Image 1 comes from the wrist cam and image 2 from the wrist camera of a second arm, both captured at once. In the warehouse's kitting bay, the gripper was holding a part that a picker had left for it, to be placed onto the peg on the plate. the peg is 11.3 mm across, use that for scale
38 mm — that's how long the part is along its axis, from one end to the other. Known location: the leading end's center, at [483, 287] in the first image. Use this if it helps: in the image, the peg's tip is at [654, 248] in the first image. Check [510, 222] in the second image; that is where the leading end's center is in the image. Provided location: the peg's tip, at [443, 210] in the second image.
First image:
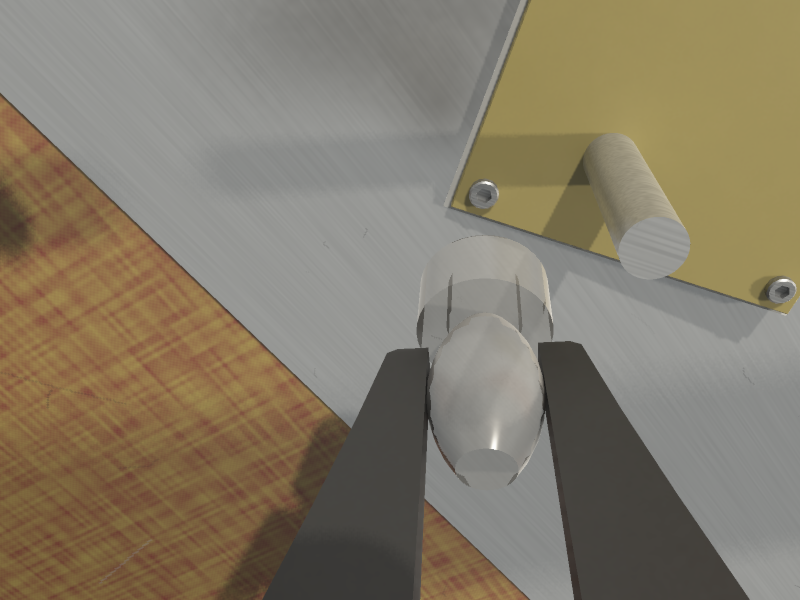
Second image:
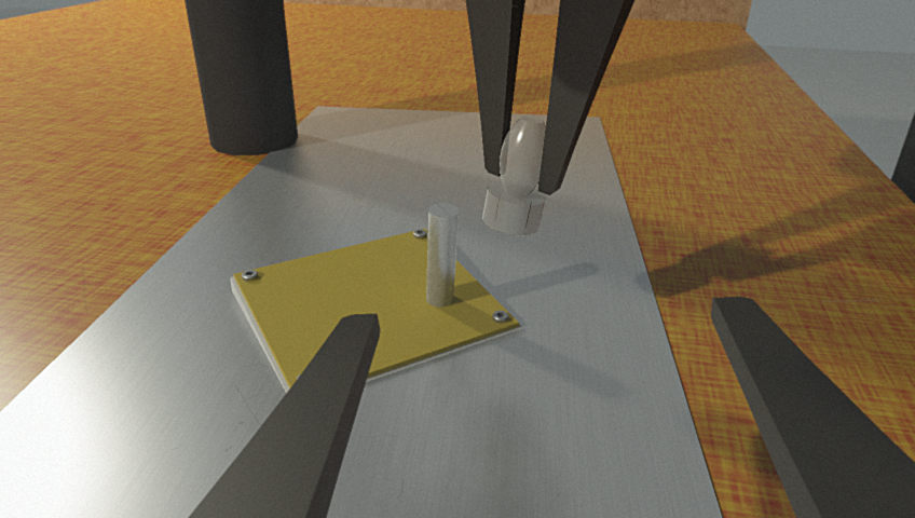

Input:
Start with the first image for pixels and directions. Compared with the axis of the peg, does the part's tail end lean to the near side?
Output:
no
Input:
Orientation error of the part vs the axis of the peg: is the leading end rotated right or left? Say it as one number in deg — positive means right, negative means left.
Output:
3.1
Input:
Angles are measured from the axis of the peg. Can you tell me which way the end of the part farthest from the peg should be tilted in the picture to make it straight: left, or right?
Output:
Right
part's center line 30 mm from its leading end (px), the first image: [485, 423]
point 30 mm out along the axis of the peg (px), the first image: [705, 353]
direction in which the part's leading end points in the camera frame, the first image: [0.07, -0.61, 0.79]
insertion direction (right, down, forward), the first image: [0.06, -0.50, 0.86]
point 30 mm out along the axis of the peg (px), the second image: [447, 135]
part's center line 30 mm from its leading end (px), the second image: [527, 142]
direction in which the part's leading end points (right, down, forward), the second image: [-0.16, 0.87, 0.47]
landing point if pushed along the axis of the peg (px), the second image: [509, 232]
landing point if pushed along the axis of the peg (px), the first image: [482, 275]
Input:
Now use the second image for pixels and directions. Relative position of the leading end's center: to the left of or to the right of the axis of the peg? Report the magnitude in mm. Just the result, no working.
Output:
right, 24.7 mm
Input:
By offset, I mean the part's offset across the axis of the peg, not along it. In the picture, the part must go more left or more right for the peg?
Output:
More left
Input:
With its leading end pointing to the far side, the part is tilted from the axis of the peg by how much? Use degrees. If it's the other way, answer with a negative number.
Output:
-5.4
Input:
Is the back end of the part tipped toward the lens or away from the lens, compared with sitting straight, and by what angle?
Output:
Away from the lens, 5.4°
